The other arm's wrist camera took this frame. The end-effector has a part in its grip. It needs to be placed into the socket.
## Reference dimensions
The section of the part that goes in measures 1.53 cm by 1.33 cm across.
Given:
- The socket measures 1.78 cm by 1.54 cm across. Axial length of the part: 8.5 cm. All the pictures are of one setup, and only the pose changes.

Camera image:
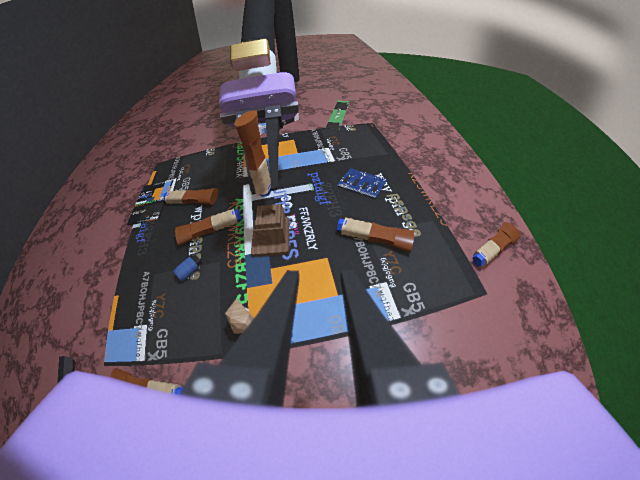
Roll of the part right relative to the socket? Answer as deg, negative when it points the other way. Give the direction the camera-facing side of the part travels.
-17
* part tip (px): (264, 192)
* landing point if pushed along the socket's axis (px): (268, 208)

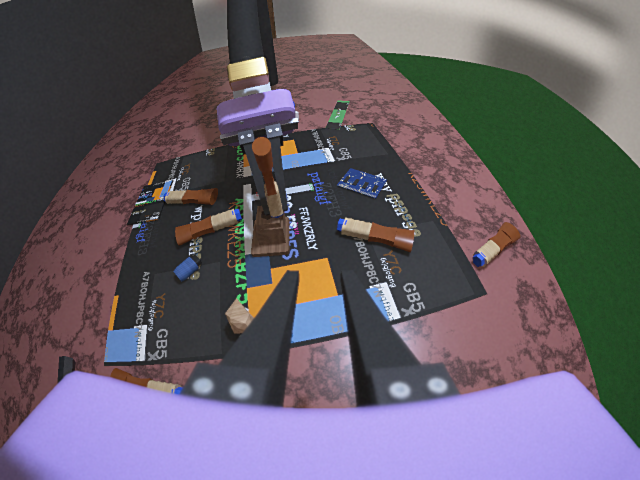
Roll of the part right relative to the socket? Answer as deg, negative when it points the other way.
11
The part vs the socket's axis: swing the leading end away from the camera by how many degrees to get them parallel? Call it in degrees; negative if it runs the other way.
-2
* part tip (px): (276, 213)
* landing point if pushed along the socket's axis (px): (276, 213)

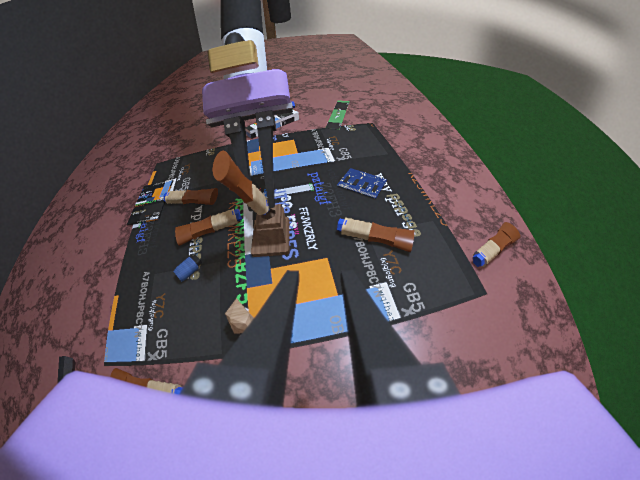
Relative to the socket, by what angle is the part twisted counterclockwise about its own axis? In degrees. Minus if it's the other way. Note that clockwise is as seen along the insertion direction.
4
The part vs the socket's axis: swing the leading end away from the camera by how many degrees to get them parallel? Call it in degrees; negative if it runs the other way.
-16
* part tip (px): (264, 208)
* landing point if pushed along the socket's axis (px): (265, 213)

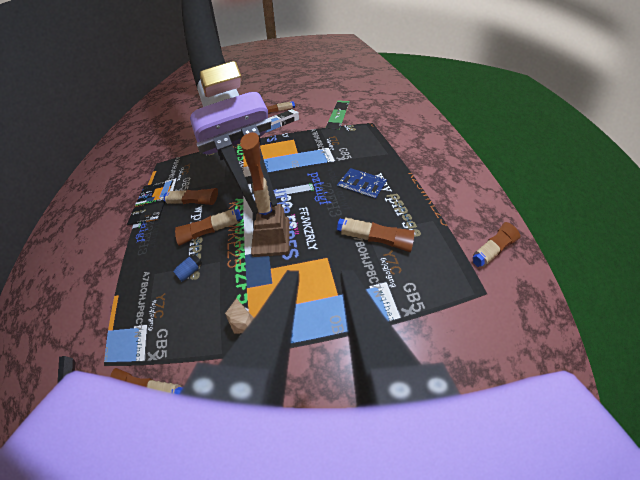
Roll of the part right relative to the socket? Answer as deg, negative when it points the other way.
4
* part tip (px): (265, 210)
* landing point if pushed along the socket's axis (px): (265, 212)

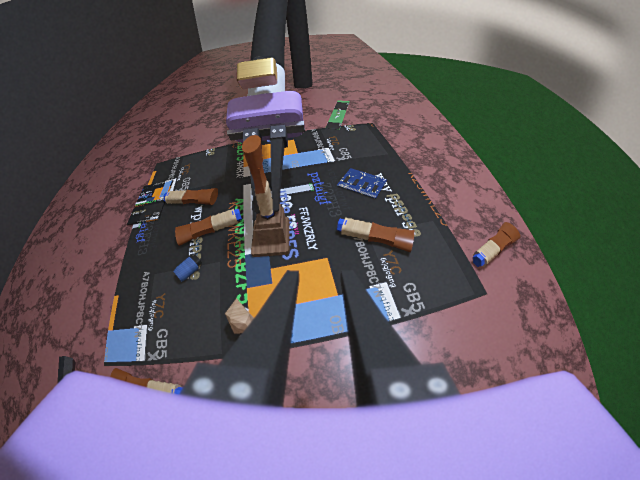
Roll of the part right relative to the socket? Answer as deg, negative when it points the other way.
0
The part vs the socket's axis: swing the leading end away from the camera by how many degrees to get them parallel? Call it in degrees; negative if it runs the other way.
0
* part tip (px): (267, 212)
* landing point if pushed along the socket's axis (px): (268, 213)

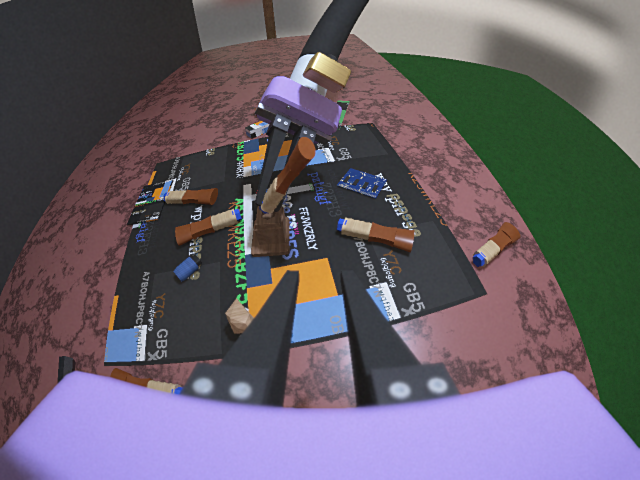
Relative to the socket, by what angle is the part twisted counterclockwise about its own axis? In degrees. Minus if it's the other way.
-2
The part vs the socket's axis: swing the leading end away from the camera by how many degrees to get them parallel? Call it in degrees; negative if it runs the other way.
-14
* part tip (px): (265, 208)
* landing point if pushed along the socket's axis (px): (267, 217)

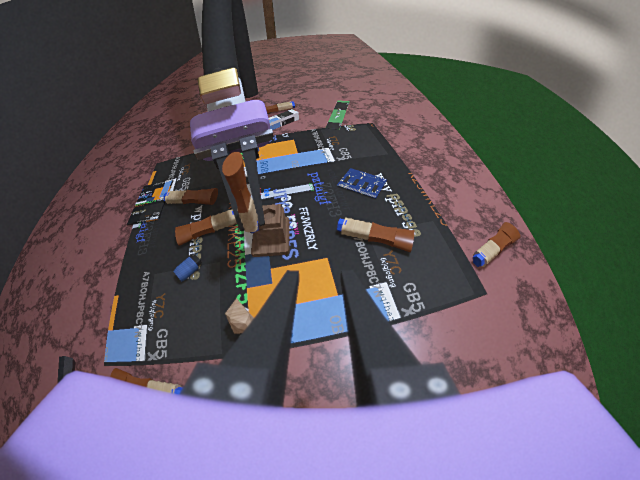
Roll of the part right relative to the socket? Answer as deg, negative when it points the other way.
-2
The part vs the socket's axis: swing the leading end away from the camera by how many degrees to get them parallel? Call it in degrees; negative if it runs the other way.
-5
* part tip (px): (252, 227)
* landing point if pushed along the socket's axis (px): (252, 228)

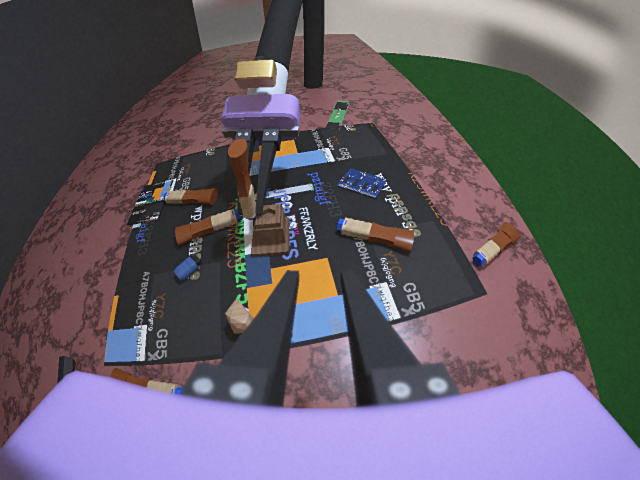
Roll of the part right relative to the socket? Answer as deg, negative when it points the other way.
-2
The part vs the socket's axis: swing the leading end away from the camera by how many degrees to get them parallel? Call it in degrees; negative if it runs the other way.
-3
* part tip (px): (250, 215)
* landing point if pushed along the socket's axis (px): (250, 215)
